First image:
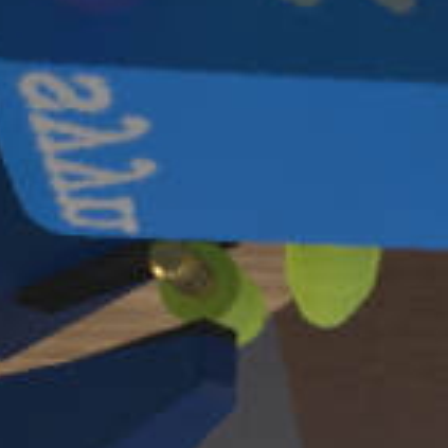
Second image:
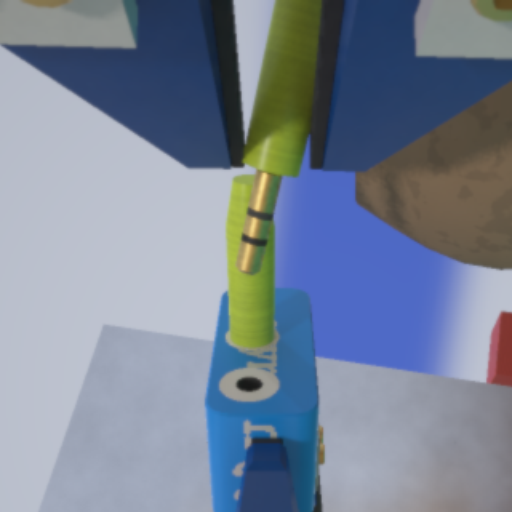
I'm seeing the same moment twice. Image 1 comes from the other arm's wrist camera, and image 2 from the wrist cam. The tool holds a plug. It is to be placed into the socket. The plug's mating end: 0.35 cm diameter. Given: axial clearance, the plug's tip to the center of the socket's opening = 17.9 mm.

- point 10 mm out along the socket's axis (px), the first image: (146, 214)
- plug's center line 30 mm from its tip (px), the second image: (301, 30)
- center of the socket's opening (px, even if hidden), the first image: (134, 150)
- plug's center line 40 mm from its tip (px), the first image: (239, 318)
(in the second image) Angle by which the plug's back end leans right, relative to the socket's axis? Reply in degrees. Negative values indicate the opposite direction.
+13.6
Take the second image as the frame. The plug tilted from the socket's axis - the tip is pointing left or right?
left
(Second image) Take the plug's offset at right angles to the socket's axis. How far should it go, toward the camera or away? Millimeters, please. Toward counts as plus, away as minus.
+1.2 mm
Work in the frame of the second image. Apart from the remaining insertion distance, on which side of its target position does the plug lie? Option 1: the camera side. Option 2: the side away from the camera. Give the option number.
2
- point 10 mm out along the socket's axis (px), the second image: (248, 326)
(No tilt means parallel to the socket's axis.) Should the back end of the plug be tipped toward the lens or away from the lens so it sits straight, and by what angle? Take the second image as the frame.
Toward the lens, 7.1°
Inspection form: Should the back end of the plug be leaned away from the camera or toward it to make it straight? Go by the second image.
The back end should be leaned 7.1° toward the camera.
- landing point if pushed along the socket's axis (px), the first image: (151, 151)
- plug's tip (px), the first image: (168, 256)
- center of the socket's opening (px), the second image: (249, 384)
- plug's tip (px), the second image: (247, 271)
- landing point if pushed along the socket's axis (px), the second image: (249, 380)
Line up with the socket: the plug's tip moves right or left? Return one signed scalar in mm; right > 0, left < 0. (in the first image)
-1.2
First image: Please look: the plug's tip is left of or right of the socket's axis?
right
